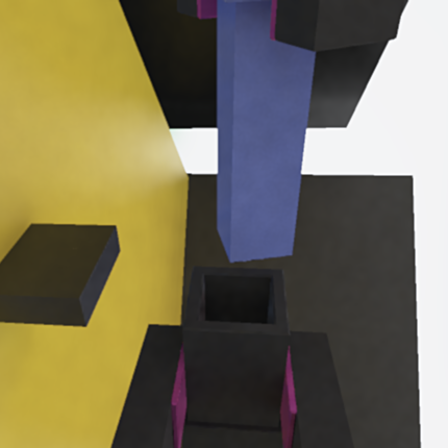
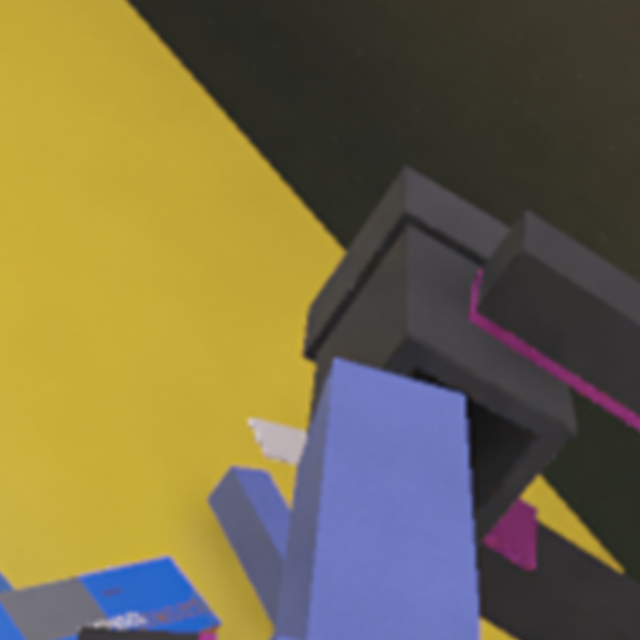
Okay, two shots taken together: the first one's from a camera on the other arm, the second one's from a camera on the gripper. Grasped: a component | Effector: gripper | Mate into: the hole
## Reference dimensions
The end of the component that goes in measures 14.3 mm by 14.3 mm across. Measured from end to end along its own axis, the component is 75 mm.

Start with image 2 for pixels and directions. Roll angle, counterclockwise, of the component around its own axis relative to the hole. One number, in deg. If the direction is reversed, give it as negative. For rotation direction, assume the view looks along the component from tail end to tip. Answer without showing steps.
15
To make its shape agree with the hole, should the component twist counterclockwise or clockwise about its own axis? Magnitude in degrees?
Clockwise, 15 deg
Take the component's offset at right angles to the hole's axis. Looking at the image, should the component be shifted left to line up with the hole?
No
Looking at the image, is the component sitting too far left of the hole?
Yes
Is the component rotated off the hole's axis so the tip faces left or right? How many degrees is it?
0 deg
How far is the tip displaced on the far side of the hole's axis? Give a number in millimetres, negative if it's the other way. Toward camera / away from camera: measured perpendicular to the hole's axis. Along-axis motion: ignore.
-8
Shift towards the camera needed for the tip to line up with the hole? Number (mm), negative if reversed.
-8
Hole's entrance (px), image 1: [236, 296]
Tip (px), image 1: [252, 242]
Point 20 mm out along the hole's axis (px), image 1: [239, 222]
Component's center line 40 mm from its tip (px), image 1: [262, 65]
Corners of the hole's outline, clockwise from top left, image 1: [204, 273], [271, 275], [274, 322], [198, 319]
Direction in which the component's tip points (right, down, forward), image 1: [0.03, 0.82, 0.57]
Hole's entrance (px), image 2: [436, 455]
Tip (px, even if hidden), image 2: [378, 429]
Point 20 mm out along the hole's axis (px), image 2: [439, 553]
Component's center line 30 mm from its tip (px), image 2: [372, 593]
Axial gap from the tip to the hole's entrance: 8 mm
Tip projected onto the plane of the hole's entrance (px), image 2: [379, 393]
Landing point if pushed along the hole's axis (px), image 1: [251, 271]
